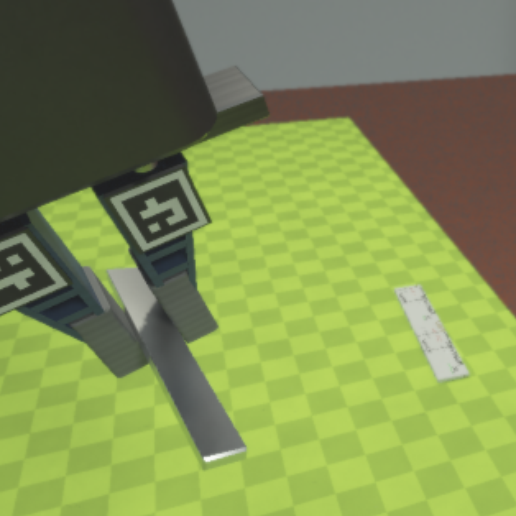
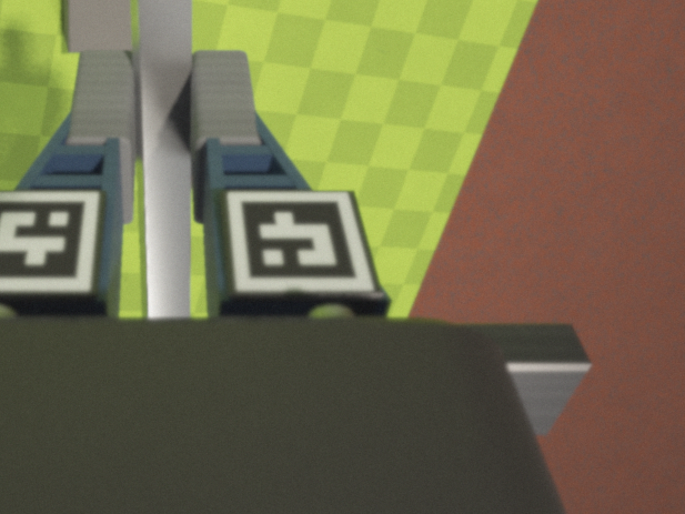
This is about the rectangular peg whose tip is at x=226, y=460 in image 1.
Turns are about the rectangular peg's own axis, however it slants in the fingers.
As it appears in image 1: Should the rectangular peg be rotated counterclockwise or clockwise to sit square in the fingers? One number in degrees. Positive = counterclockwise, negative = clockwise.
25

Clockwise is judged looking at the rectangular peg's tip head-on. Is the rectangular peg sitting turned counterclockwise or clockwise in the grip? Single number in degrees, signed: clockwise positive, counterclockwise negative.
25
